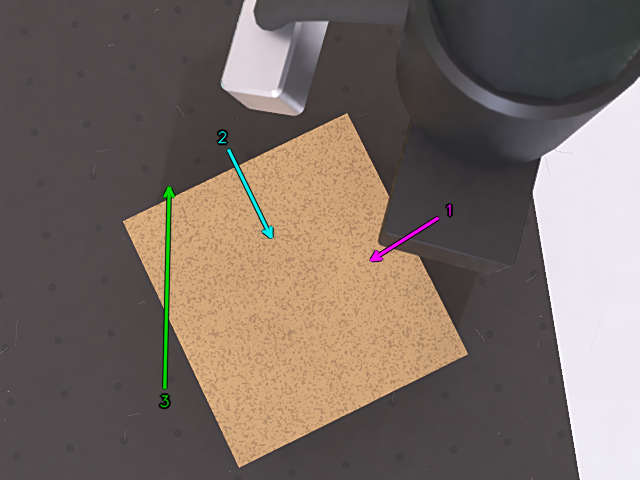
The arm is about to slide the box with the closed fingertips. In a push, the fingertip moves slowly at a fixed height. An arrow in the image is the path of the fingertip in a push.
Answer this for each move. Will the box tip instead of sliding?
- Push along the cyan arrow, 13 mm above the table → No.
